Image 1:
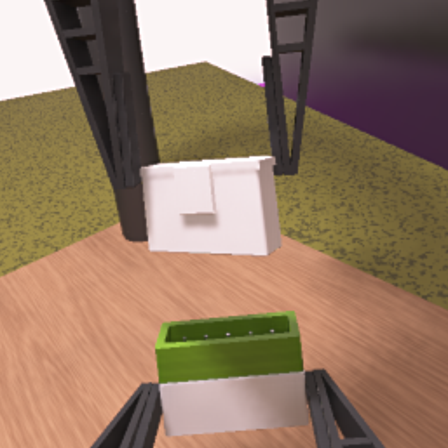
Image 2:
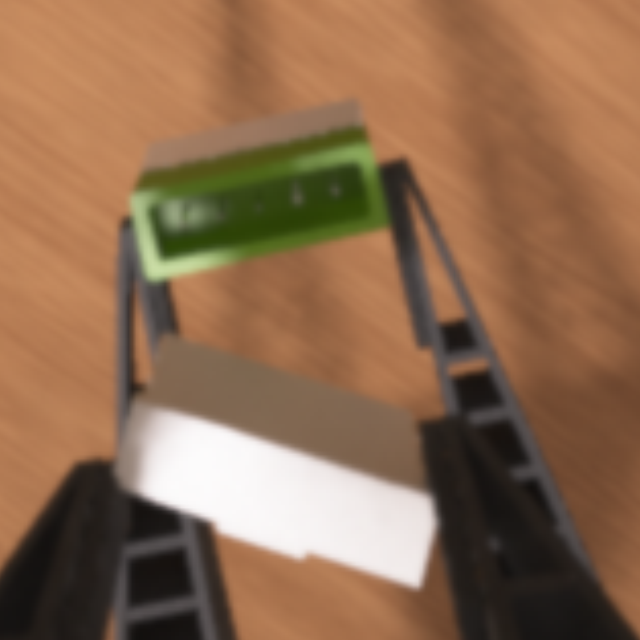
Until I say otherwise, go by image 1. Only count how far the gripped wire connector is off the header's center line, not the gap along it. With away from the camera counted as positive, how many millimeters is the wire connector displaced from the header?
-14 mm

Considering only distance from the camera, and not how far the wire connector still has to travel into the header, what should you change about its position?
Move it farther from the camera

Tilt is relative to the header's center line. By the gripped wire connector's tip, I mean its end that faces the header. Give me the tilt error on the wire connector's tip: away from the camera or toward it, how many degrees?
Toward the camera, 6°

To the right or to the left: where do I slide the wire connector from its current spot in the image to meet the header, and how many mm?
To the right, 1 mm
